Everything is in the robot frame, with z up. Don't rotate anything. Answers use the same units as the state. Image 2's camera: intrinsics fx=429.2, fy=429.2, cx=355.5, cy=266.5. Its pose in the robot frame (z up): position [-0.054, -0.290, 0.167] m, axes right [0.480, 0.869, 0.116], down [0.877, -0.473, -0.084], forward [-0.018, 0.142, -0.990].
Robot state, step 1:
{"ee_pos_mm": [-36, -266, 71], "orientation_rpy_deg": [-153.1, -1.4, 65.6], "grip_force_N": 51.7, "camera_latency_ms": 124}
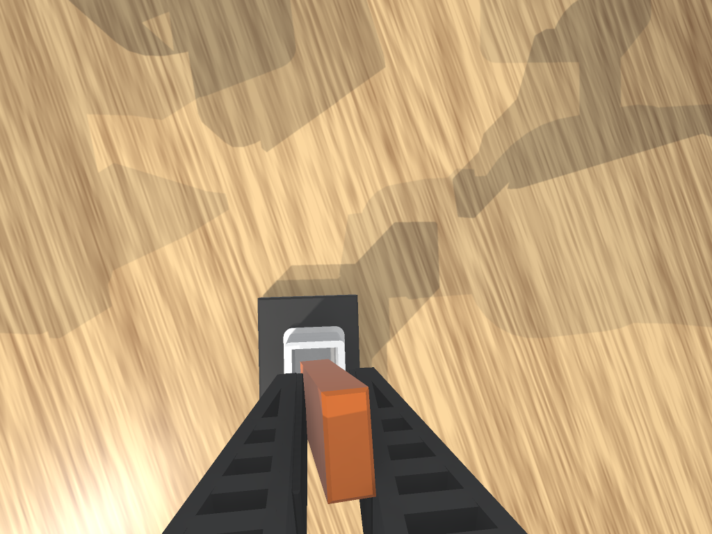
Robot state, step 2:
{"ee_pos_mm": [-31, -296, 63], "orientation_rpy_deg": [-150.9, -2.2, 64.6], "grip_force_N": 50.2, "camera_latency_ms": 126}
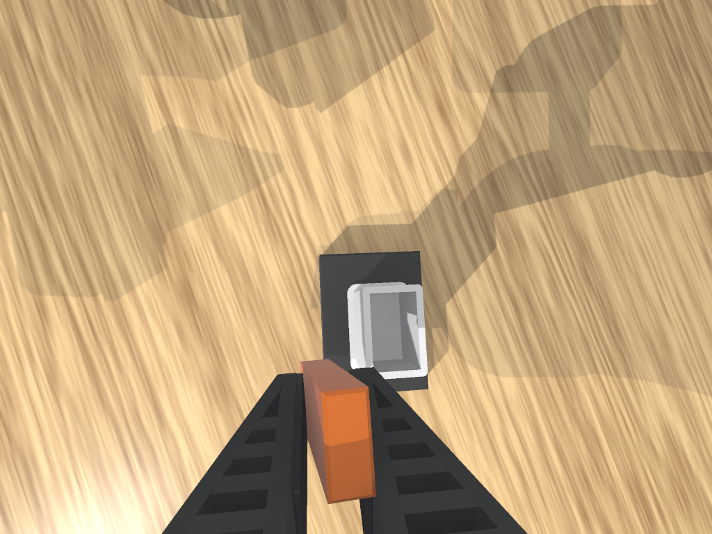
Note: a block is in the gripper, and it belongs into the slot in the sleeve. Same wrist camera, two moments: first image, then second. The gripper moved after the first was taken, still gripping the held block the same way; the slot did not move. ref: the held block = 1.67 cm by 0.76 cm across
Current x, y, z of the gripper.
[-31, -296, 63]
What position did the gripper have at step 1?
[-36, -266, 71]
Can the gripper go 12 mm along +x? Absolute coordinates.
[-19, -296, 63]
